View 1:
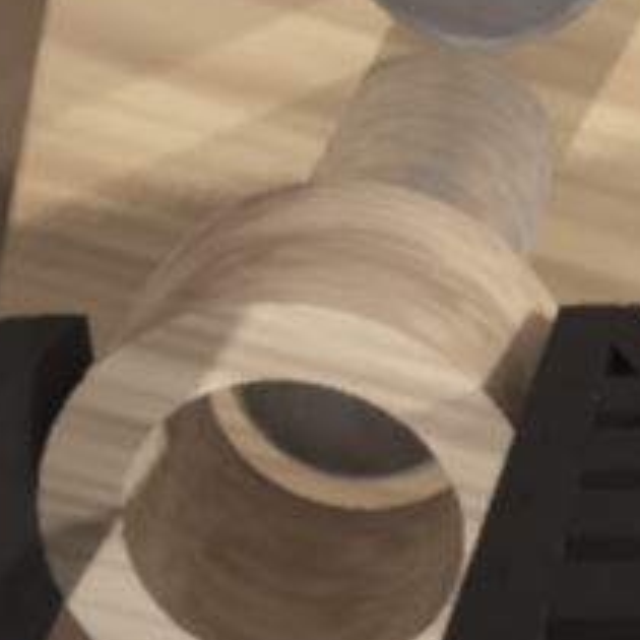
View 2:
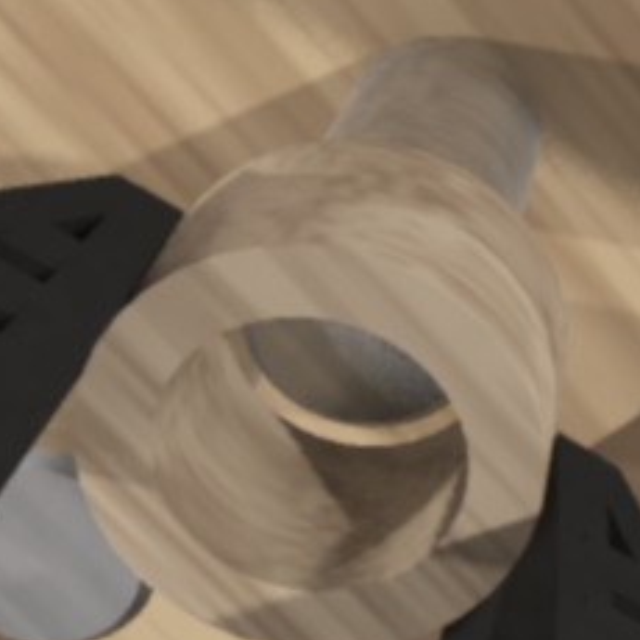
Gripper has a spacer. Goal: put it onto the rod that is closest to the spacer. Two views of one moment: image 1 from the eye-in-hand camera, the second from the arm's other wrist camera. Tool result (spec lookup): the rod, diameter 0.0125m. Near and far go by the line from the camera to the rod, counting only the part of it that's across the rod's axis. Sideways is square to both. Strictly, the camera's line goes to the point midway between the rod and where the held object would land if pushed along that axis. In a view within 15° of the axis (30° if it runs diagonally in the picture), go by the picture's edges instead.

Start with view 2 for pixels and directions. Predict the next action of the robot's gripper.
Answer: It's lined up and straight, so slide it straight on.
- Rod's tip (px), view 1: (356, 373)
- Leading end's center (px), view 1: (355, 379)
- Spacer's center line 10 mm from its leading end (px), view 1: (303, 506)
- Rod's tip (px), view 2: (361, 326)
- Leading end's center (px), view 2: (363, 325)
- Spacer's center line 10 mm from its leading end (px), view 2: (318, 437)
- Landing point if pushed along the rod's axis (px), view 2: (364, 324)
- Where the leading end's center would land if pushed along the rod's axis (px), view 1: (356, 377)
